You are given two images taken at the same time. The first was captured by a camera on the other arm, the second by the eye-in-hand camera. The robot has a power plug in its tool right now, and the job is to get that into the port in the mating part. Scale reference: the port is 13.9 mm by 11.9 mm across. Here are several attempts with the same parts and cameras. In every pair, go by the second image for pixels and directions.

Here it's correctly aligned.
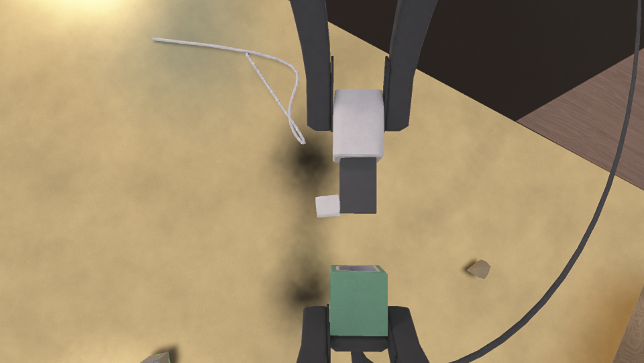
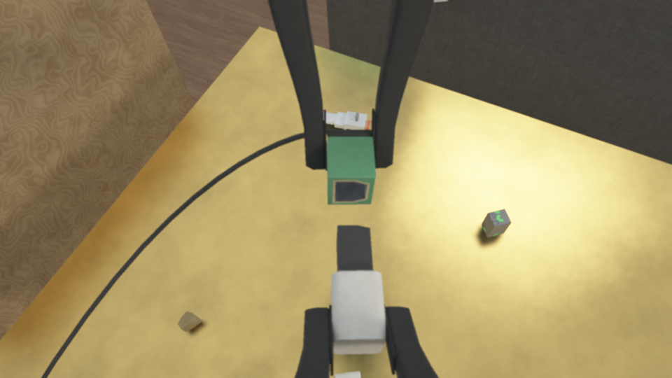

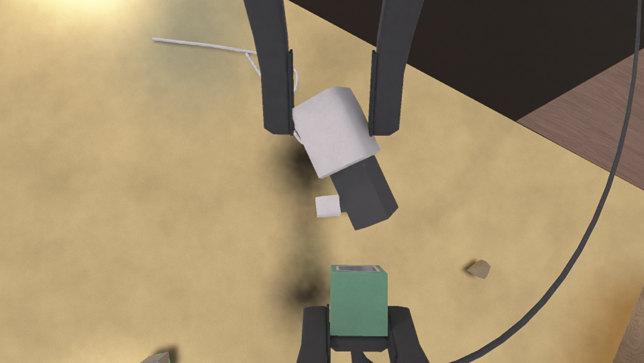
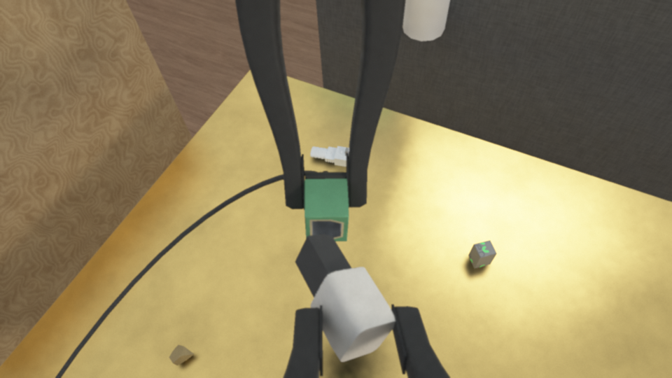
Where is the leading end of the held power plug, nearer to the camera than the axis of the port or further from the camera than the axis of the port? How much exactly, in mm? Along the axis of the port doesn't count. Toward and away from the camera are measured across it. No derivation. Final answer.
nearer, 15 mm
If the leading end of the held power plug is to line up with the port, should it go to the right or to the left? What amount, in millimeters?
right, 5 mm
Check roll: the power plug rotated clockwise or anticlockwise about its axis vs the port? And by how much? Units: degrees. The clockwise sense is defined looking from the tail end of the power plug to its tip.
clockwise, 24 degrees

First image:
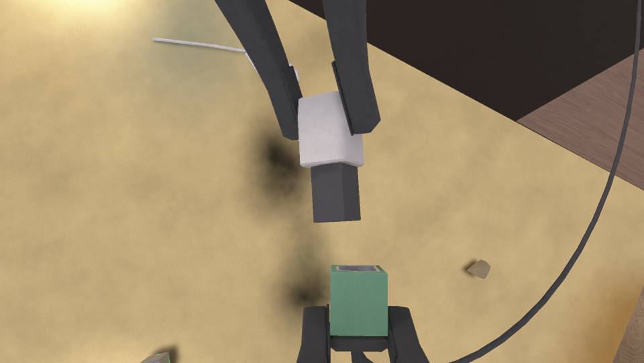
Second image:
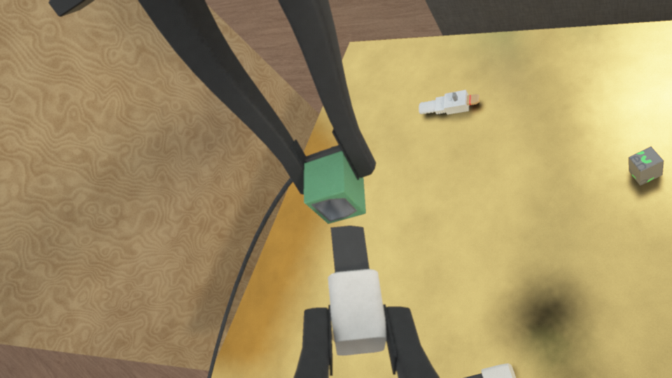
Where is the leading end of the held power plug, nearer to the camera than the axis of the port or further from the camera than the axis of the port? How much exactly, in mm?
nearer, 7 mm
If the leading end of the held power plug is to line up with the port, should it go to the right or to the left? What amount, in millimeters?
left, 4 mm
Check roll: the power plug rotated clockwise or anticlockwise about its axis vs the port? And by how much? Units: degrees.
clockwise, 25 degrees

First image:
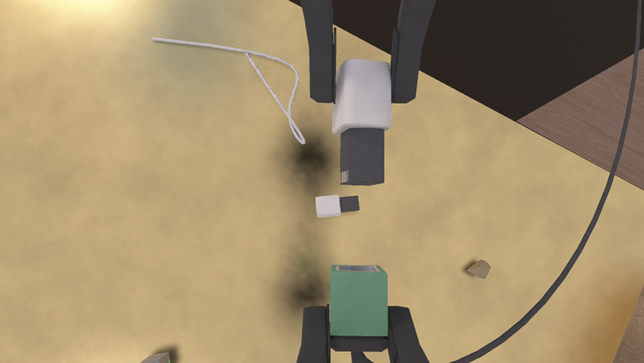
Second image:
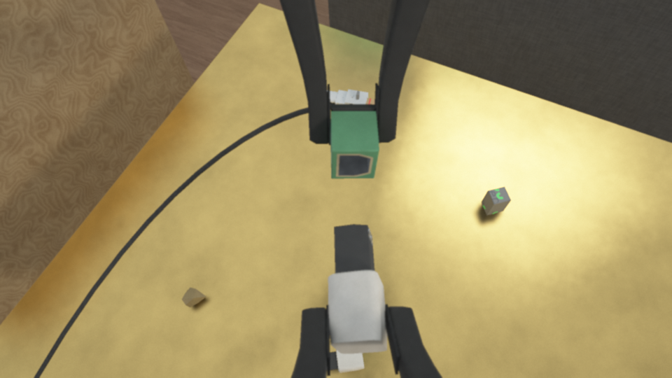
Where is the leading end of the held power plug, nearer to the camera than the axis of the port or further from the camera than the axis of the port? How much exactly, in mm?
further, 1 mm
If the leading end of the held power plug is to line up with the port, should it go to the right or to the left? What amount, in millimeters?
right, 1 mm
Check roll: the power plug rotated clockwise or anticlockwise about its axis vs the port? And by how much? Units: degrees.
anticlockwise, 15 degrees

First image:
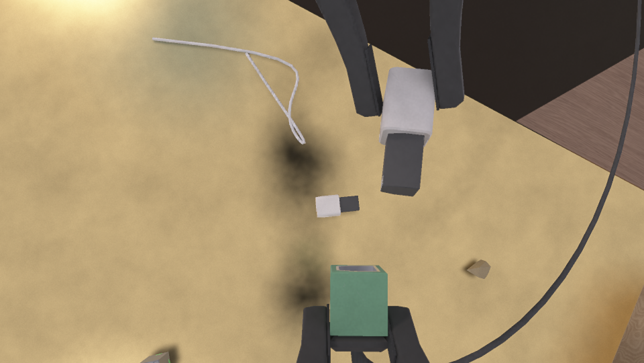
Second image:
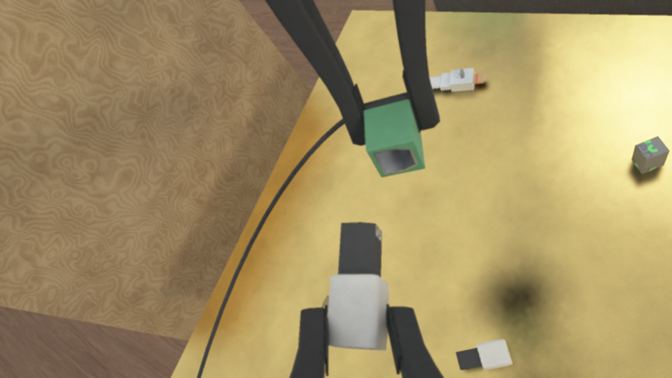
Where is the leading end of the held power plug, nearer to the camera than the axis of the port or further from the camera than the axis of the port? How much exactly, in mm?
further, 2 mm
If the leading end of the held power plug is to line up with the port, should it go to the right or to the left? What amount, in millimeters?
right, 13 mm
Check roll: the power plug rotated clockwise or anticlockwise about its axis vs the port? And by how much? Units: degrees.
clockwise, 3 degrees
